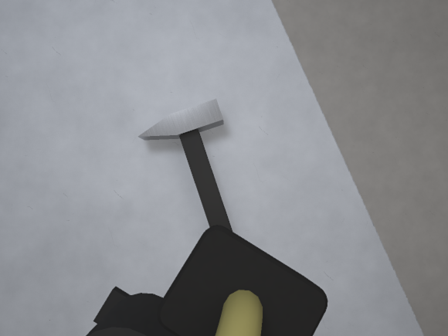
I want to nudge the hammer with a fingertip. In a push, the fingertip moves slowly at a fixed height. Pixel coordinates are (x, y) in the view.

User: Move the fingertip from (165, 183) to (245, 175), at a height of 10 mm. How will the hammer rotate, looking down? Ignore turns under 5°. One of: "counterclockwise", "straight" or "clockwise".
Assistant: counterclockwise
